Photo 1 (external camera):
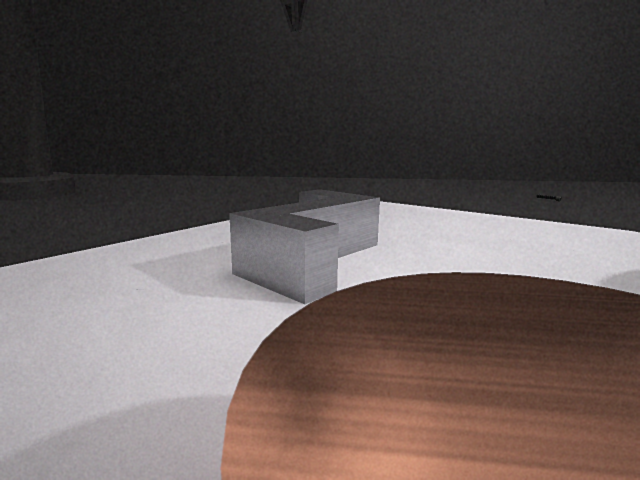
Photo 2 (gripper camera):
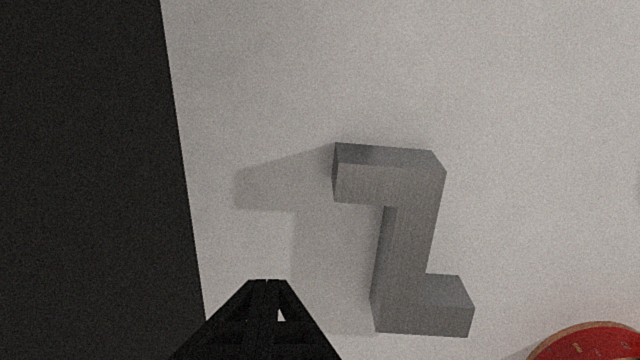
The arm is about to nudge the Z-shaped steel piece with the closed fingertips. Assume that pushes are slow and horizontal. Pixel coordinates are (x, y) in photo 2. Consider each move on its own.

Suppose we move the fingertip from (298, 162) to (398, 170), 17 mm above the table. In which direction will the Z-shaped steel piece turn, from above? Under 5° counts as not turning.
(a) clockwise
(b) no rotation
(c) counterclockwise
a

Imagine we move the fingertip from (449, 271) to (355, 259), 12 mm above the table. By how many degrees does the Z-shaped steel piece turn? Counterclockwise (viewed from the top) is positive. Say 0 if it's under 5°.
-40

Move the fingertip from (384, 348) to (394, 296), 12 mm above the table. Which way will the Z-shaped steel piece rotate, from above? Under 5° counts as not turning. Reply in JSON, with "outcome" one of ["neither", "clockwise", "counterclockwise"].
{"outcome": "neither"}

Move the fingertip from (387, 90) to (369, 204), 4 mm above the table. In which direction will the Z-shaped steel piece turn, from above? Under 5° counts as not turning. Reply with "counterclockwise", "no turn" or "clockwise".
counterclockwise

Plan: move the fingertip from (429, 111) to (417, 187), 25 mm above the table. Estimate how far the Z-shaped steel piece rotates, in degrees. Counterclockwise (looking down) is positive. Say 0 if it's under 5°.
0

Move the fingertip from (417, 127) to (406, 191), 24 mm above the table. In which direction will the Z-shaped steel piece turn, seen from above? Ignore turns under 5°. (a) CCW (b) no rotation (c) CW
b

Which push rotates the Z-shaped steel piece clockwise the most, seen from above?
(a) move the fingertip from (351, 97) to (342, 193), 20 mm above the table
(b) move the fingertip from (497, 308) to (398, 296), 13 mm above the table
(b)
